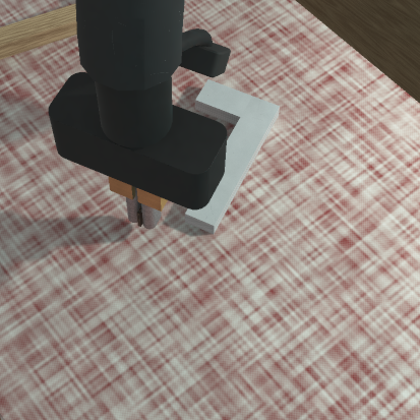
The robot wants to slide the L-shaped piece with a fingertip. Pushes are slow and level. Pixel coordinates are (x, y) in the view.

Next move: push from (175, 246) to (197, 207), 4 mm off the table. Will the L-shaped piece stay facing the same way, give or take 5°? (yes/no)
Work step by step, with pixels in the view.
In the view, it goes mostly up.
The center of mass is at (231, 147).
The push's line passes through the center of mass.
Pushing up, through the center of mass, slides it with almost no turn.
Answer: yes
